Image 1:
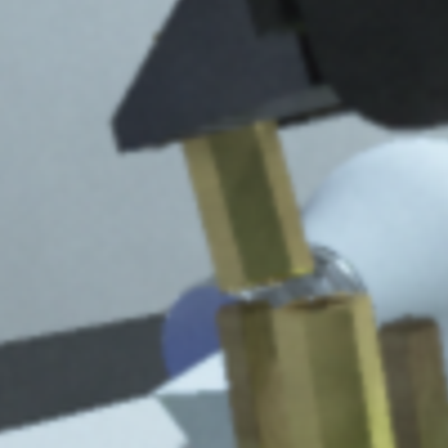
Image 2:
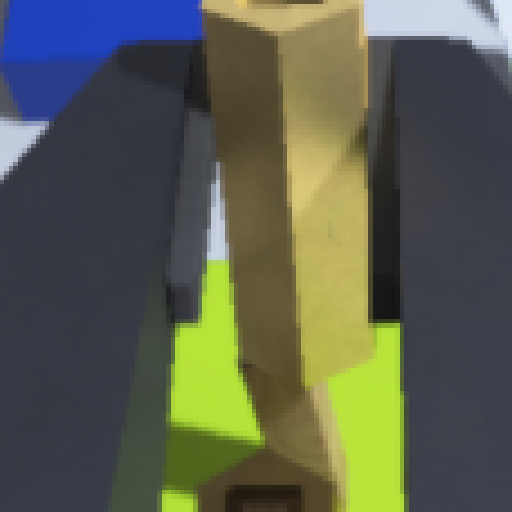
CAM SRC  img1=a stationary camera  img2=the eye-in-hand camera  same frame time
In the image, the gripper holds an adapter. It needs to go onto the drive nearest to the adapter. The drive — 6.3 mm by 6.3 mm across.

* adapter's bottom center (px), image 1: [268, 282]
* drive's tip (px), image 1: [243, 301]
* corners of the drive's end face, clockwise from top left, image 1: [217, 305], [247, 296], [269, 298], [239, 307]
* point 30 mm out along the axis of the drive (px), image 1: [210, 94]
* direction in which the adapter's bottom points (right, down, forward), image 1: [0.27, 0.96, -0.09]
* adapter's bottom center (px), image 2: [307, 332]
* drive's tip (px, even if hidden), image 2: [270, 329]
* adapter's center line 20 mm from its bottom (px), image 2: [295, 164]
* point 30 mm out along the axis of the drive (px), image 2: [216, 150]
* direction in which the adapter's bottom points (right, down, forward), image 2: [0.07, 0.78, 0.62]
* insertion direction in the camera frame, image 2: [0.14, 0.58, 0.80]
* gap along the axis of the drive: 0.0019 m
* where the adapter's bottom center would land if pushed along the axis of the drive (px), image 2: [310, 342]
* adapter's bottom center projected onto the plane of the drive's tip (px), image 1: [270, 296]
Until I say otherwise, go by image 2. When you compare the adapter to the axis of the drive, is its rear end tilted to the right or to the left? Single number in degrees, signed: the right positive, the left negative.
8
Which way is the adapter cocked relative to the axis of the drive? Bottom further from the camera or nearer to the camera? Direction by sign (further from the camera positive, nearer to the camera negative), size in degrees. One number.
-14
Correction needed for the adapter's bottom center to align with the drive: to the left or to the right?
left
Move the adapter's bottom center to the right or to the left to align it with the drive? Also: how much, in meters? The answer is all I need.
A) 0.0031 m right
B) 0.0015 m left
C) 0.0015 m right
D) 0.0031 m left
D
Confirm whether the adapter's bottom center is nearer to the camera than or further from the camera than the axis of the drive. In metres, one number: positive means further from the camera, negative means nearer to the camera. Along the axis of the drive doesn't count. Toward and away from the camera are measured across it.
-0.0024
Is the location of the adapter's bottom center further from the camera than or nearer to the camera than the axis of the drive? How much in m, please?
0.0024 m nearer
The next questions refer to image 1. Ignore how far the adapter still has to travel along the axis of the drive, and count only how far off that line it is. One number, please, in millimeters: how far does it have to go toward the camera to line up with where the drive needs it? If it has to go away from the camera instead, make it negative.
+0.9 mm
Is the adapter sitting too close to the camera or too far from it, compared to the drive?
Too far
